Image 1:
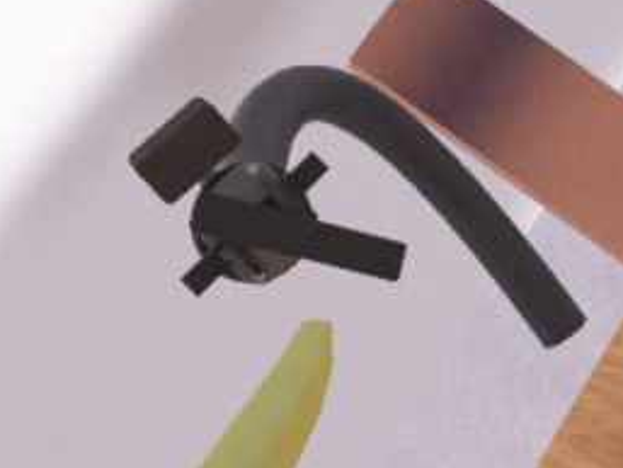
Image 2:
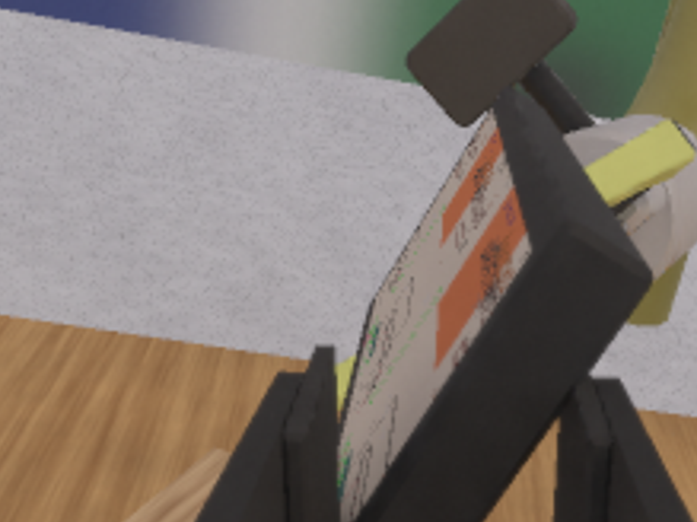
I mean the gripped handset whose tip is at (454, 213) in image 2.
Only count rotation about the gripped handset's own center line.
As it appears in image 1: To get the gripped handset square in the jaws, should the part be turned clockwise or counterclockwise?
Clockwise
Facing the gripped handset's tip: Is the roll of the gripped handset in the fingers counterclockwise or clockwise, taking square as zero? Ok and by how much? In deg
Counterclockwise, 31 deg
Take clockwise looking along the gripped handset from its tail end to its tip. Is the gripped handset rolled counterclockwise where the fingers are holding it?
No
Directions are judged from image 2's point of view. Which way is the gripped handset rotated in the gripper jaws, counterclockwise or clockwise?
Clockwise
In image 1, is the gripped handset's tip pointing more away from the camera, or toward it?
Toward
